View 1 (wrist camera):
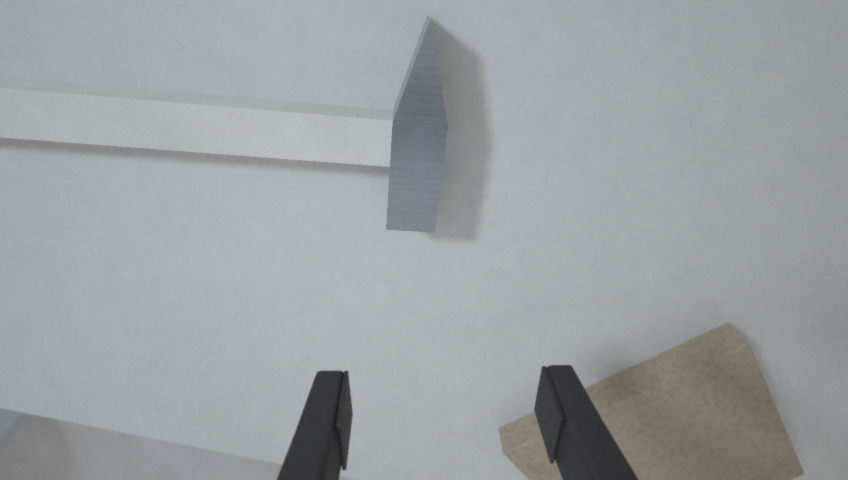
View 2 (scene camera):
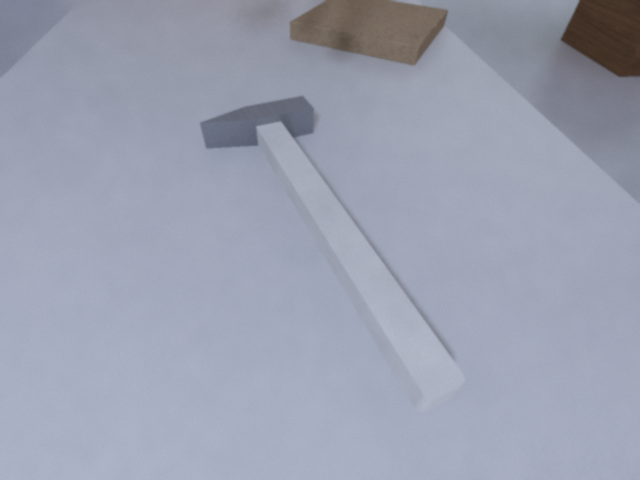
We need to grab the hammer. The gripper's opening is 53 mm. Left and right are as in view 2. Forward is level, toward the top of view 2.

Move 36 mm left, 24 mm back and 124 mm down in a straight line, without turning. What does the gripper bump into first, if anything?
The hammer
